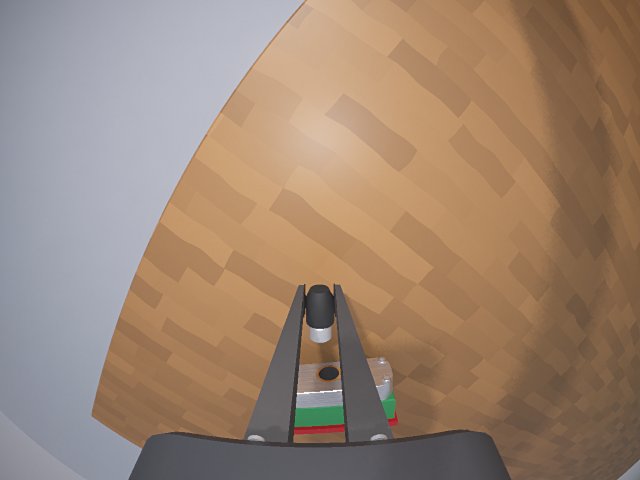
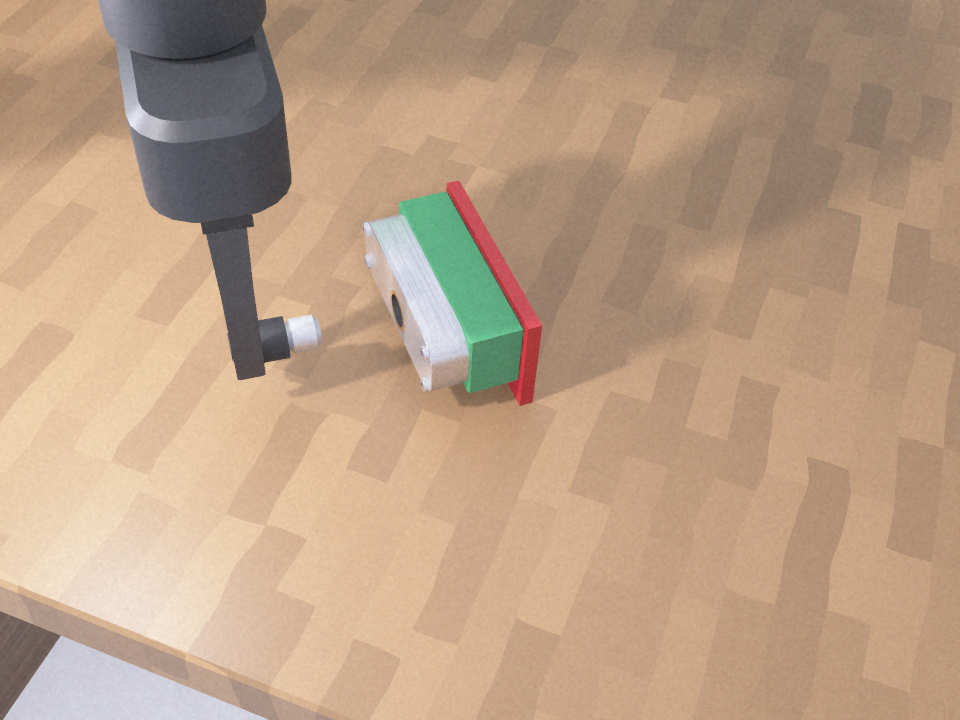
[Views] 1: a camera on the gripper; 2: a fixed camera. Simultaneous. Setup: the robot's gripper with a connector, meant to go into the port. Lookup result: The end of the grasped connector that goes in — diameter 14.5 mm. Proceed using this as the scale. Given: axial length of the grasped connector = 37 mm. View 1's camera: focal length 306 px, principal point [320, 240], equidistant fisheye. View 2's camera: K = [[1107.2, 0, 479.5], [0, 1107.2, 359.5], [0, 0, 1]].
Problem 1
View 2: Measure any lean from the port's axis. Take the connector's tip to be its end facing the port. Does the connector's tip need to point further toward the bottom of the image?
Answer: No

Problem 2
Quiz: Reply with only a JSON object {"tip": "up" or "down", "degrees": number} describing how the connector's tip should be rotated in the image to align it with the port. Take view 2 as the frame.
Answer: {"tip": "up", "degrees": 4}

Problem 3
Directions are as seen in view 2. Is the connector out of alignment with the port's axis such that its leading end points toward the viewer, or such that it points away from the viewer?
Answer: Toward

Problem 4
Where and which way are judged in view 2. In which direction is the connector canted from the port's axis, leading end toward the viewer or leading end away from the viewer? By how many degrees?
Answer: 3° toward

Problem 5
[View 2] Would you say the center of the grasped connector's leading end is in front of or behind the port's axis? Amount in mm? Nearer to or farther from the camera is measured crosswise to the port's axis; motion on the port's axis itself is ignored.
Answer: 3.3 mm in front

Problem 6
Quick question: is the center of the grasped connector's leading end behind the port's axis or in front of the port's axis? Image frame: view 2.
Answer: In front
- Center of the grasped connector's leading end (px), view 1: [320, 338]
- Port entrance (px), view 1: [328, 373]
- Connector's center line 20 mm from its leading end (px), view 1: [319, 313]
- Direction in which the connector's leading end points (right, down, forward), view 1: [0.02, 0.95, 0.33]
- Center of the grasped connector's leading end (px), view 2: [319, 330]
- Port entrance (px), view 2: [397, 310]
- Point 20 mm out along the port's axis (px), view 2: [352, 322]
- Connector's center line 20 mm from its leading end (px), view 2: [271, 339]
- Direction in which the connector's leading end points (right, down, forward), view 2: [0.96, -0.19, 0.22]
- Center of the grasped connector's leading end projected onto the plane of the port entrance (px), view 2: [398, 310]
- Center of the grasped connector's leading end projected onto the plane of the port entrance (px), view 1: [325, 375]
